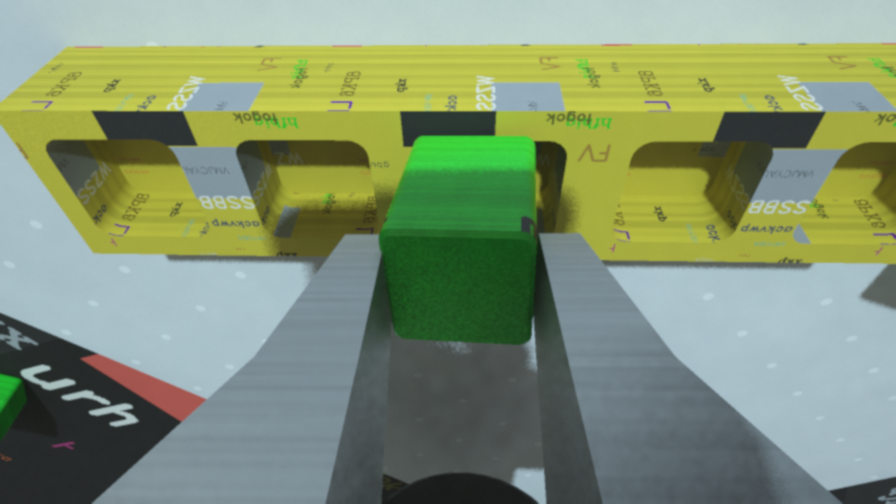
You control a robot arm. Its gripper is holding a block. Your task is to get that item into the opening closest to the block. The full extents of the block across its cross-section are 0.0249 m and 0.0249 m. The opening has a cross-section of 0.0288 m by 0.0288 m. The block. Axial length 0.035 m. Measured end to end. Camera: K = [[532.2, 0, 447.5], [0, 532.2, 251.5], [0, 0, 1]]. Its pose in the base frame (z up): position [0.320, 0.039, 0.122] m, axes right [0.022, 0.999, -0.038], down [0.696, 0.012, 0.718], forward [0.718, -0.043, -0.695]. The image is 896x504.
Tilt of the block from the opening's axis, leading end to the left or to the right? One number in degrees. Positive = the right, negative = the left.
4.2

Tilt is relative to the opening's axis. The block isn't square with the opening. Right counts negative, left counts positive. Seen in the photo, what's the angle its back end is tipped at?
4.2°

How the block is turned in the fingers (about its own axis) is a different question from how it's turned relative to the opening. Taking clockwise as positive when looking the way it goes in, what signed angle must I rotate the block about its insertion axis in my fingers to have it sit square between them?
2.1°

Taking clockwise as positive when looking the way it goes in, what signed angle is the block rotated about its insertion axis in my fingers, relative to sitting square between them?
-2.1°

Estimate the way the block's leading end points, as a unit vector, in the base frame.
[0.14, 0.08, -0.99]

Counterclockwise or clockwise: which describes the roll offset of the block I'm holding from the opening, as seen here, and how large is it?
Counterclockwise, 2.7°.

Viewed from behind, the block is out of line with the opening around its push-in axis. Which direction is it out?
Counterclockwise

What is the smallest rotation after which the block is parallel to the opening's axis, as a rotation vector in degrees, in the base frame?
[-5, 8, 0]

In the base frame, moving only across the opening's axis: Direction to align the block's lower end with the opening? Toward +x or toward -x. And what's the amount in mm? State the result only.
+x, 4.2 mm

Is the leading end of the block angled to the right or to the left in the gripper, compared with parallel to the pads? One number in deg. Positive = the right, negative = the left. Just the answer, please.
5.9

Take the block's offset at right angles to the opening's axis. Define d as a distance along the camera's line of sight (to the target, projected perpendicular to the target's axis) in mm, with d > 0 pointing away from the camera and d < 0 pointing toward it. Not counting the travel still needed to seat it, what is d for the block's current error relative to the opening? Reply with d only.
-4.5

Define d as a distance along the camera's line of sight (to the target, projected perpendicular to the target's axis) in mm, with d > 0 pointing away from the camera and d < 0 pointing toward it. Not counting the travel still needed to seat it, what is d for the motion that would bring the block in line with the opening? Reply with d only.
4.5

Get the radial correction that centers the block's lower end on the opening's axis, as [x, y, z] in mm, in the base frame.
[4.2, 4.8, 0.0]

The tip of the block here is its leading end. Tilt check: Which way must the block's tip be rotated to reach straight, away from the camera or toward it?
The tip must be rotated 8.4° toward the camera.

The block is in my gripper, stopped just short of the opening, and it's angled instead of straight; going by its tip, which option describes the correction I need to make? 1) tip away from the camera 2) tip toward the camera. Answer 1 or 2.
2

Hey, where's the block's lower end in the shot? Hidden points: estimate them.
(475, 187)

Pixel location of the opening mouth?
(496, 194)

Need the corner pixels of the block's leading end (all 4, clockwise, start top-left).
(417, 137), (531, 137), (527, 232), (426, 229)

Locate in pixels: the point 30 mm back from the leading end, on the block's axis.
(461, 276)

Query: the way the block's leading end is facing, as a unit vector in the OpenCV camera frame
[0.12, -0.61, 0.78]

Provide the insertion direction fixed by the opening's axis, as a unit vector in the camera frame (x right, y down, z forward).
[0.04, -0.72, 0.69]

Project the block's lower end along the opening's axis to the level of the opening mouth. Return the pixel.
(475, 179)
